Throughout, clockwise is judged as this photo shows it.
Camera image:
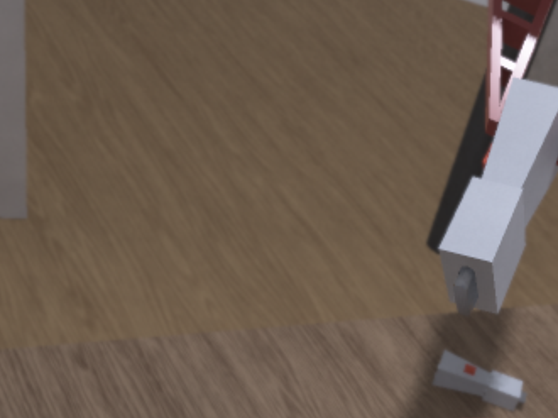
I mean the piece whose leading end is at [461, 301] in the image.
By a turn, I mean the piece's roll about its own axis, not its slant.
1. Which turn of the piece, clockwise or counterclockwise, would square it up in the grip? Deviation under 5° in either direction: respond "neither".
Clockwise
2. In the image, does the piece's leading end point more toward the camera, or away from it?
Toward
